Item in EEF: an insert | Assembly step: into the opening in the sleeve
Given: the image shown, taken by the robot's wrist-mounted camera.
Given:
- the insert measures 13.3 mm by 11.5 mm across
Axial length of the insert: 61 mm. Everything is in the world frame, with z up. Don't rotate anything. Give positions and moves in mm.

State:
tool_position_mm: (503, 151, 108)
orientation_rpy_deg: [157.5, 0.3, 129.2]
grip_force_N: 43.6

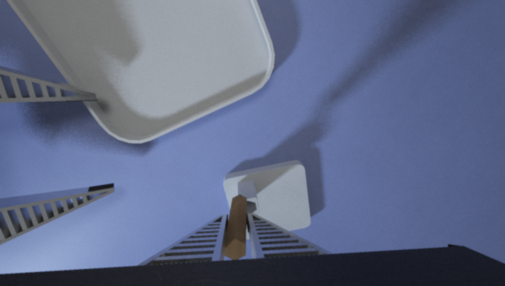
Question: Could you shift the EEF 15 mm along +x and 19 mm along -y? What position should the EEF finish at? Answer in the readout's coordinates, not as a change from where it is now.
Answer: (518, 132, 108)

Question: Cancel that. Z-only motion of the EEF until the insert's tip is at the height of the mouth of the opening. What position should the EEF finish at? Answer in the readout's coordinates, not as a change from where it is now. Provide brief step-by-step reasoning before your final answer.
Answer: Now at (503, 151, 108)
Move by (0, 0, -5)
x: 503 + 0 = 503
y: 151 + 0 = 151
z: 108 - 5 = 103
=> (503, 151, 103)
